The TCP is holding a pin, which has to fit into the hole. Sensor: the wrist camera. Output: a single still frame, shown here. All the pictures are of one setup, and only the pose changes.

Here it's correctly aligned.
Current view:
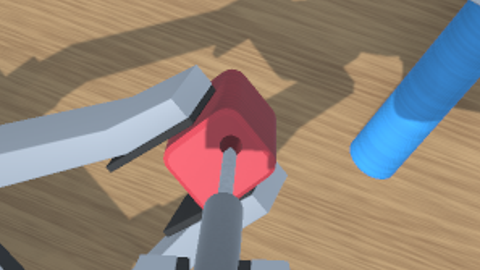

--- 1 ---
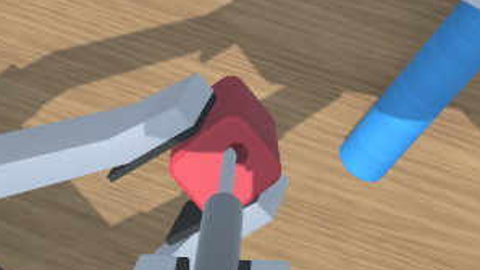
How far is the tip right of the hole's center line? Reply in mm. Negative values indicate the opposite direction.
-2

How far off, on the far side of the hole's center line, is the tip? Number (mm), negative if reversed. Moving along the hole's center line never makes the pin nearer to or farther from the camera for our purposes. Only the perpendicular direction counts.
-1

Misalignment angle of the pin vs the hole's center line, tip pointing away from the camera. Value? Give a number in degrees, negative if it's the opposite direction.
0

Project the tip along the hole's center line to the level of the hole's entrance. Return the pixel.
[230, 148]

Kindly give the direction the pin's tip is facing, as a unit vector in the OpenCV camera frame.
[0.00, -0.32, 0.95]

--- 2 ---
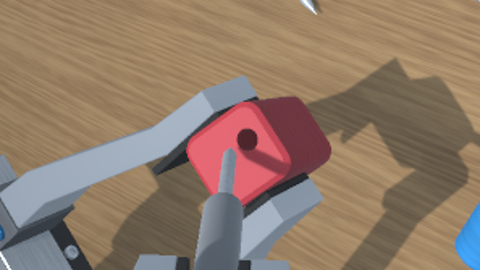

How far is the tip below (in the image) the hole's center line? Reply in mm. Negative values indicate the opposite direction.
+1

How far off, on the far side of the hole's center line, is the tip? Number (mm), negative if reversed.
+4

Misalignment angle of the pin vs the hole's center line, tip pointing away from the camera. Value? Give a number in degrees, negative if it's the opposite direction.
+16

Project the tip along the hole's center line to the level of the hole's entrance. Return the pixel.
[235, 147]

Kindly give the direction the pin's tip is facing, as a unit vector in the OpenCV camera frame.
[0.00, -0.32, 0.95]

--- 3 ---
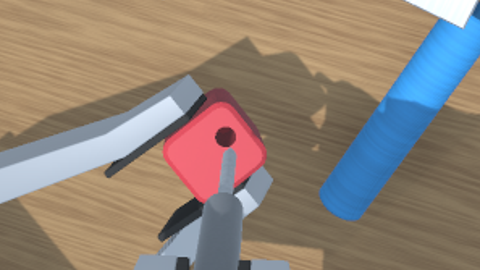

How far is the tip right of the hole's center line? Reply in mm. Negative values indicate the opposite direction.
+1

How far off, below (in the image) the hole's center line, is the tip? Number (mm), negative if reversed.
-1

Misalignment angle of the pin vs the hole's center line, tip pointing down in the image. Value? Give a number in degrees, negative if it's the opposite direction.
-11

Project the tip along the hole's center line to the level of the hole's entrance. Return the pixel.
[227, 133]

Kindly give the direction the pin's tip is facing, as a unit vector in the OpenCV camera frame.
[0.00, -0.32, 0.95]

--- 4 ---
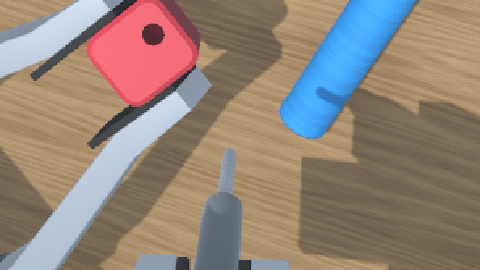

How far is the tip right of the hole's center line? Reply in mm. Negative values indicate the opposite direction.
+20

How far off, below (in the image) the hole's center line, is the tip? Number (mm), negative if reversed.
+28

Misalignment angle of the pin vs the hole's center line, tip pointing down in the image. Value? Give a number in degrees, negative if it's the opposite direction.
-9

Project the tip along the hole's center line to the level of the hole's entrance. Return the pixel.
[230, 138]

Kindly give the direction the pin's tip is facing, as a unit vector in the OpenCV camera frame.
[0.00, -0.32, 0.95]

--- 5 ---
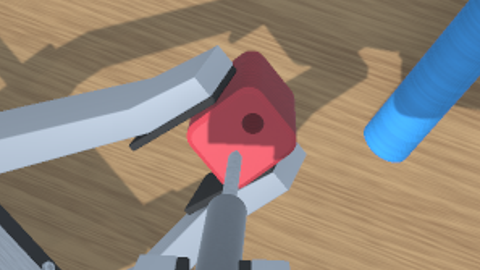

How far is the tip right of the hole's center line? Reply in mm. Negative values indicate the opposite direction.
-4

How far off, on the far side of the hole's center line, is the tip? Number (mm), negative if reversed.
+4

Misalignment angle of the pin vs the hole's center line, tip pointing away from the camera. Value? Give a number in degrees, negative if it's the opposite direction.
0

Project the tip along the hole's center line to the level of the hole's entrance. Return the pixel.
[237, 138]

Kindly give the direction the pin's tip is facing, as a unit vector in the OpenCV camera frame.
[0.02, -0.32, 0.95]
